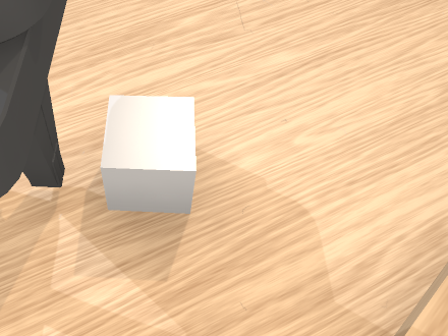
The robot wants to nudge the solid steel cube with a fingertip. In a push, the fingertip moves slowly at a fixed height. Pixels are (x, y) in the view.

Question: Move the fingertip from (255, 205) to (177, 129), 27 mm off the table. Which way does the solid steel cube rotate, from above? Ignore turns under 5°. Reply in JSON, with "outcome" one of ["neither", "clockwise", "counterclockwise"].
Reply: {"outcome": "counterclockwise"}
